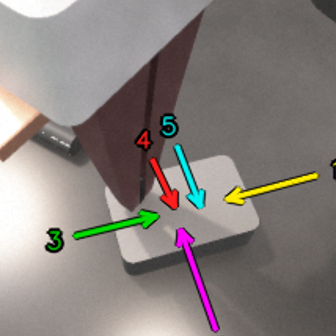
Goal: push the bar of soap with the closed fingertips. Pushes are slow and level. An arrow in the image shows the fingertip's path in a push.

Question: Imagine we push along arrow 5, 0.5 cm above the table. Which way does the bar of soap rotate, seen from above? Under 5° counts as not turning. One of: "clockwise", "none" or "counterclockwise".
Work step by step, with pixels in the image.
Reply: The push goes from (177, 147) to (200, 205).
In the image, it goes mostly down.
The center of mass is at (179, 213). Projected to the push's height, it's at (178, 218).
The push's line passes right of the center of mass.
Pushing down, right of the center of mass, turns it clockwise.
Answer: clockwise
